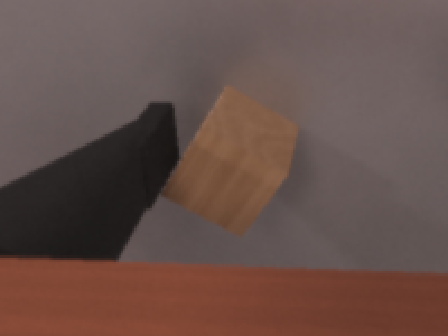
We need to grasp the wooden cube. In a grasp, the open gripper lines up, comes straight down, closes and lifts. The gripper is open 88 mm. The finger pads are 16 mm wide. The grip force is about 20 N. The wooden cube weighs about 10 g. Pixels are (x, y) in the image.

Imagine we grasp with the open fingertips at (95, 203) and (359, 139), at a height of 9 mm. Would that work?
Yes
